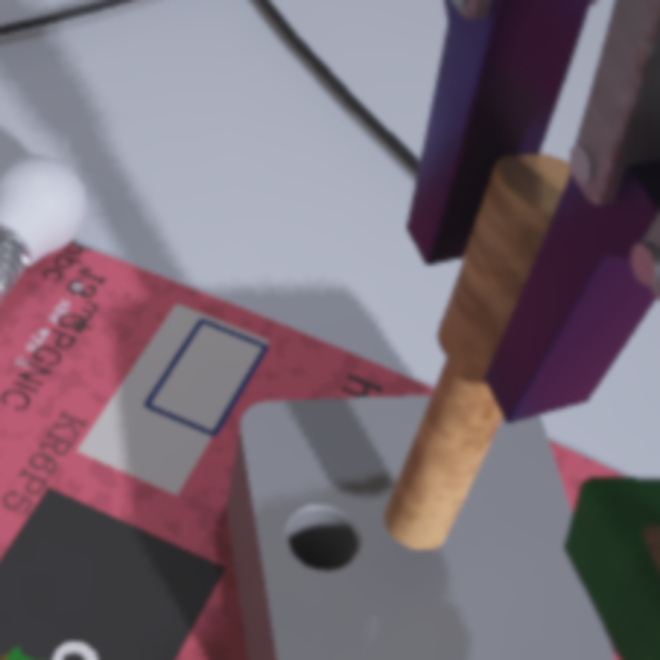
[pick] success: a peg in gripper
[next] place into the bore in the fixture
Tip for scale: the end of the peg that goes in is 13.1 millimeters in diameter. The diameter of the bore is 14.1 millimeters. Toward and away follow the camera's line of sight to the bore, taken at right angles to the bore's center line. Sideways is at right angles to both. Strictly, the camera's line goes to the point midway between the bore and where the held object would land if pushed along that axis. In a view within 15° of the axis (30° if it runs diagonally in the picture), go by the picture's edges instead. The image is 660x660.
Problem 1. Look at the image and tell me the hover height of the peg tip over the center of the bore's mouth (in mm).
9
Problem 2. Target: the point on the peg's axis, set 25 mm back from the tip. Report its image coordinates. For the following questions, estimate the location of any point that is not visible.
(454, 433)
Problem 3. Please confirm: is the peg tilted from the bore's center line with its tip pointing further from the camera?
no
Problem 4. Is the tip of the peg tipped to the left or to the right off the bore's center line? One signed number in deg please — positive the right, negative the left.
-0.5
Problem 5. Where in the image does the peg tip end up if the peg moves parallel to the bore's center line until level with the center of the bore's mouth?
(405, 546)
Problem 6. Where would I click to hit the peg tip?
(415, 523)
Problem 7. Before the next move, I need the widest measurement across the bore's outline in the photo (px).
70
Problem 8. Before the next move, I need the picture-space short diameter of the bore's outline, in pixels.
59
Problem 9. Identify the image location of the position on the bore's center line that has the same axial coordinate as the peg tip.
(330, 513)
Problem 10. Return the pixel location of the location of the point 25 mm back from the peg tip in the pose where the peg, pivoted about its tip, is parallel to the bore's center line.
(448, 450)
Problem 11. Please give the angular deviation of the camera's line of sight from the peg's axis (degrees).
44.8
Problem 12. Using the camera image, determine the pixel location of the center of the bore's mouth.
(322, 537)
